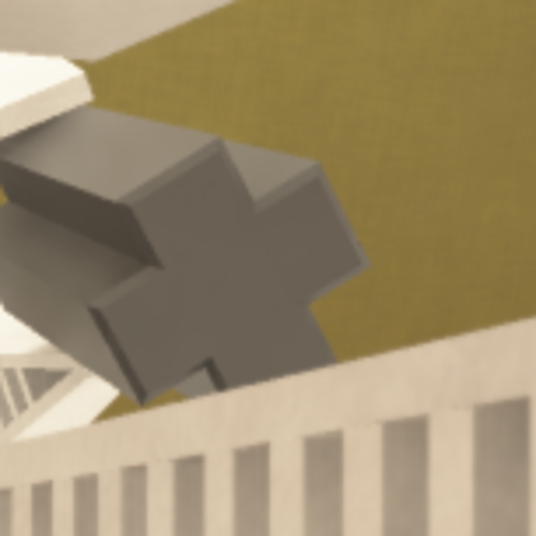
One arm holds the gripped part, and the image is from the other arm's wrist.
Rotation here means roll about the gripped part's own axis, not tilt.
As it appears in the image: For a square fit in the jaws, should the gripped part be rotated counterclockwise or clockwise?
Clockwise
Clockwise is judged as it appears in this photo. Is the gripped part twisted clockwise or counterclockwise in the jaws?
Counterclockwise
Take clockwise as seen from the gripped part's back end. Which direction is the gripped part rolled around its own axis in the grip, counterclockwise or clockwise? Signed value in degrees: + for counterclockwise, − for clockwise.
-10
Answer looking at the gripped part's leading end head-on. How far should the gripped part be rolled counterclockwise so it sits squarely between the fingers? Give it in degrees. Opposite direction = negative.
-10
